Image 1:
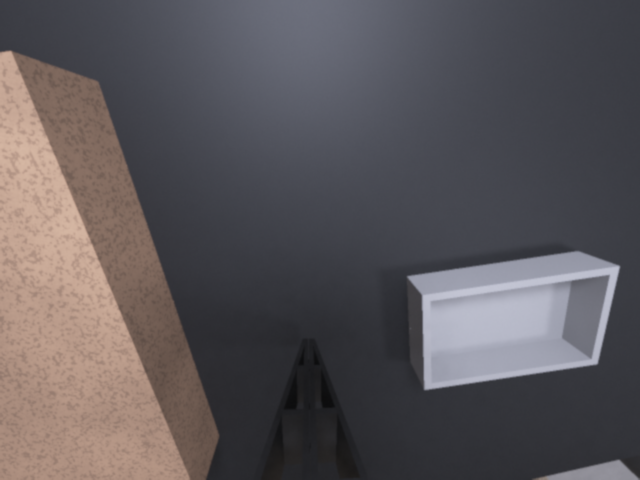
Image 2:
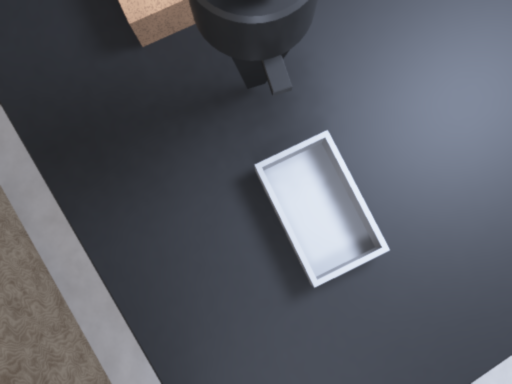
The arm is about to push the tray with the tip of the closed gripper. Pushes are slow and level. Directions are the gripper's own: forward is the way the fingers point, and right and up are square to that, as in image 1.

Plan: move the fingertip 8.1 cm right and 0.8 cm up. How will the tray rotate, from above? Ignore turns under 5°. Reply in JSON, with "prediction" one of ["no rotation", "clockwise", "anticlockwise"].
{"prediction": "no rotation"}
